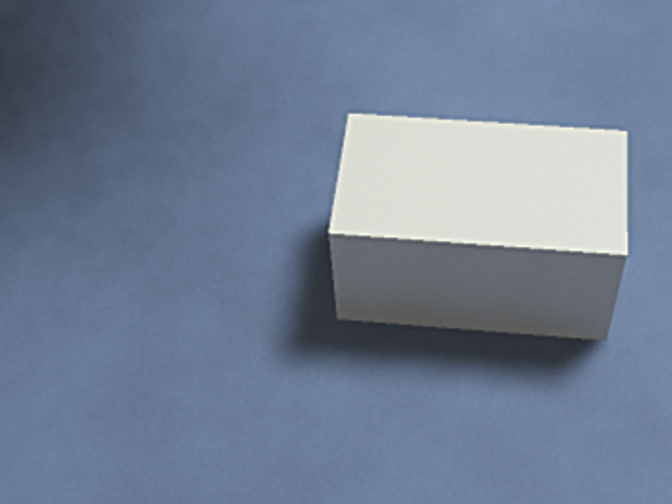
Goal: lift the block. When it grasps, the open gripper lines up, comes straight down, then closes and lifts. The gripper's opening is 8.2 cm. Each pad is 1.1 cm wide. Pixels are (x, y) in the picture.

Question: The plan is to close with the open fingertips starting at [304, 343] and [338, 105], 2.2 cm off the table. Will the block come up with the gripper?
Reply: No
